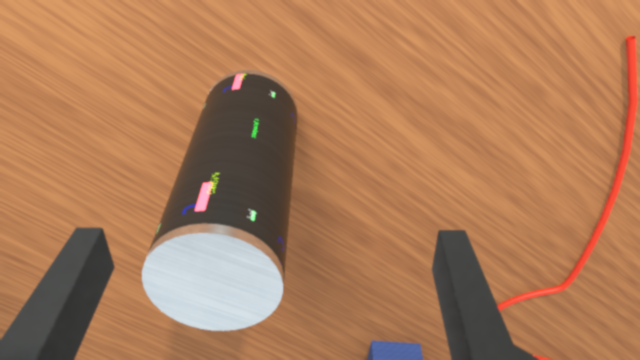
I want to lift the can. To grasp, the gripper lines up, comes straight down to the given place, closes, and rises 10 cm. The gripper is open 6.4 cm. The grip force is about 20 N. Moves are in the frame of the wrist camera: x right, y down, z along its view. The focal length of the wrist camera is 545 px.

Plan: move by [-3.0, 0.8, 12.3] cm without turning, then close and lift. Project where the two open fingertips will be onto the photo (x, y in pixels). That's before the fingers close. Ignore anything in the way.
[151, 229] and [302, 231]

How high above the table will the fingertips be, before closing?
10.4 cm

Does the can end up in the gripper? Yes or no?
Yes
